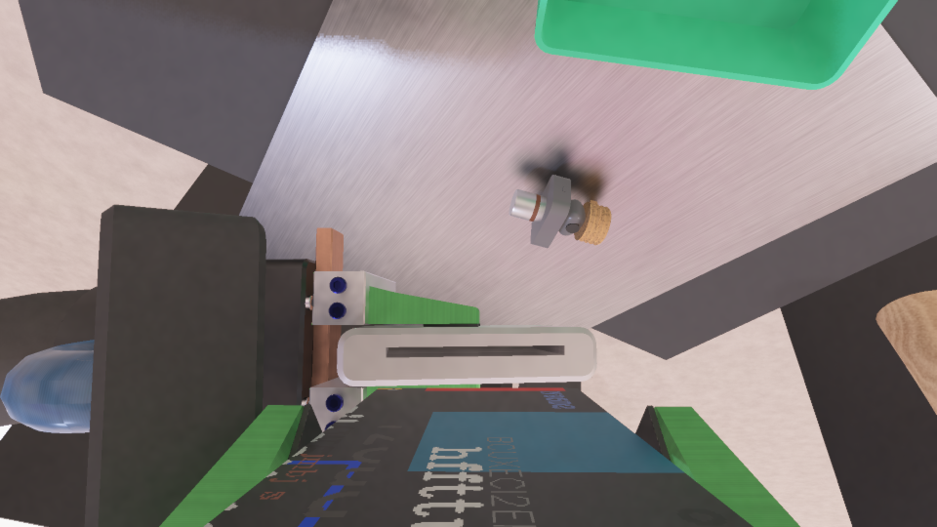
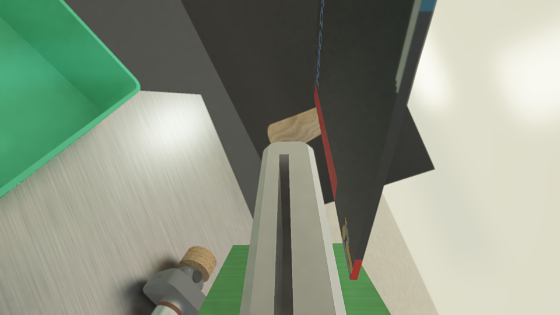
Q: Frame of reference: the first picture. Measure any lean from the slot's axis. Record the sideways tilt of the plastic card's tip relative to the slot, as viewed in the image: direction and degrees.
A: Right, 10°
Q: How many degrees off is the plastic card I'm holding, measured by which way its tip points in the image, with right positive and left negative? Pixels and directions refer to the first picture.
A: 10°
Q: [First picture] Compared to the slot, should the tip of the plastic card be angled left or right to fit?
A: Left.
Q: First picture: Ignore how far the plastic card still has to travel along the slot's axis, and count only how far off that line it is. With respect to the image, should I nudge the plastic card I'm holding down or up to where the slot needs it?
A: up
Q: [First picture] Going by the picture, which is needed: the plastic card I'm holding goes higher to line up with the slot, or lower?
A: higher
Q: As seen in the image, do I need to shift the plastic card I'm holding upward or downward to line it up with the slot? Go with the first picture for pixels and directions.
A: upward
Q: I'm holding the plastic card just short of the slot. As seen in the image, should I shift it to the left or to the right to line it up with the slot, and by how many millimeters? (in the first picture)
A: To the right, 2.9 mm
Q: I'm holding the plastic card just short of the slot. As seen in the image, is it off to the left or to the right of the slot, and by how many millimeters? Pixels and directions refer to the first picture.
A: To the left, 2.9 mm
